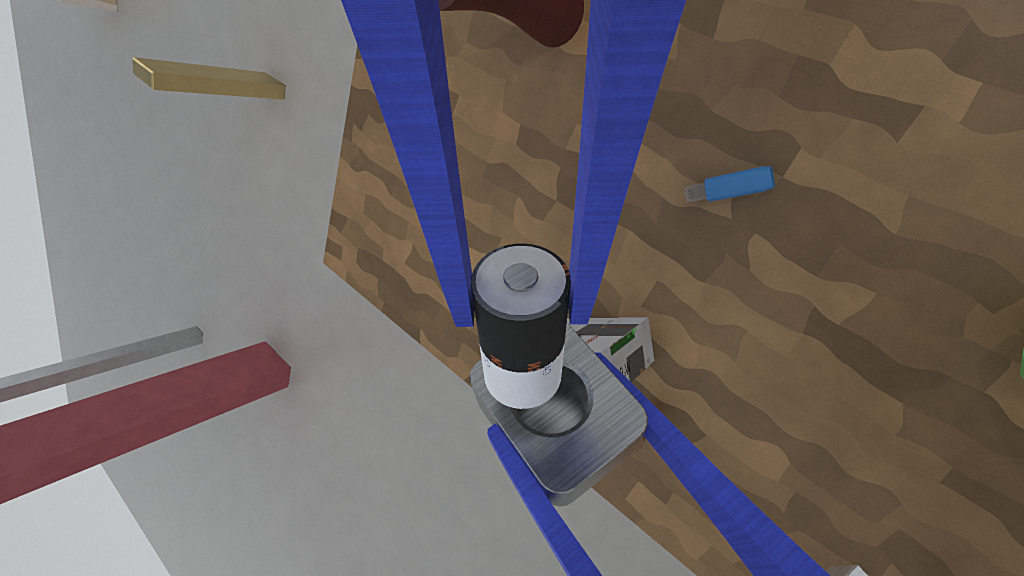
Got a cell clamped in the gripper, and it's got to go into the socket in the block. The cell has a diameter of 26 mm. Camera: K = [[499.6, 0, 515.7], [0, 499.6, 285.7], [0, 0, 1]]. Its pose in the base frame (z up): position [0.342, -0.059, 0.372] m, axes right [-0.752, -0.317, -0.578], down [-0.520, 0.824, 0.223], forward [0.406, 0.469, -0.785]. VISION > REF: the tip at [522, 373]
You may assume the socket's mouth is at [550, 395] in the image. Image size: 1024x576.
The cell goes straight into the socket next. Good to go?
No. Swing the cell's back end 3° to the left and 5° nearer to the camera, pivoting on its tip. Move the cell 9.3 mm to the right and 1.5 mm nearer to the camera. Then guide it straight in.

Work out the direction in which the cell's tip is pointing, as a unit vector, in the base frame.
[-0.03, 0.88, -0.48]

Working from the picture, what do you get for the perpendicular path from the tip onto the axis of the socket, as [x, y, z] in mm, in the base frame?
[-7.7, -3.0, -4.4]

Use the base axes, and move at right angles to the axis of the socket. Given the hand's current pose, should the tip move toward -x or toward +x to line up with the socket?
-x
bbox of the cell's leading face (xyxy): [484, 340, 561, 409]
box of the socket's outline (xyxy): [514, 361, 588, 431]
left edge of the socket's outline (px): [514, 397]
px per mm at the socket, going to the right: 2.7
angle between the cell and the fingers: 0°
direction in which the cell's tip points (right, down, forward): [0.02, 0.63, 0.78]
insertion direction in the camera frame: [0.06, 0.55, 0.83]
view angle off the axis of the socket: 21°
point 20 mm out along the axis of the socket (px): [550, 372]
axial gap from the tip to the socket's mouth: 17.4 mm
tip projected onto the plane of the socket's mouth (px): [525, 392]
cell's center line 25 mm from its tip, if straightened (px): [518, 338]
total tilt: 6°
